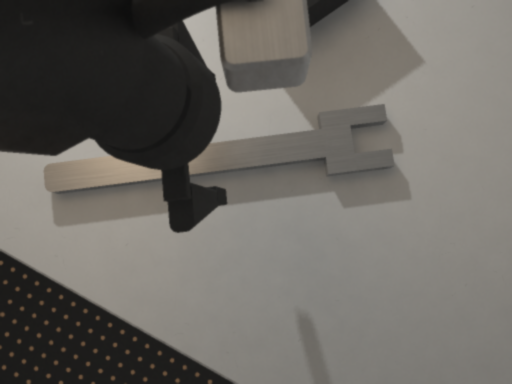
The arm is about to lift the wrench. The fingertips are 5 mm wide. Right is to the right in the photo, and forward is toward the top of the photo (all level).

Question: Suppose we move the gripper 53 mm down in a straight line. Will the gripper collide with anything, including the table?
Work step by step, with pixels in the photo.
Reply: Path of the gripper's tip: (216, 139) to (221, 154)
Height above the table: 77 mm to 24 mm
Nothing is in the way.
Answer: No.
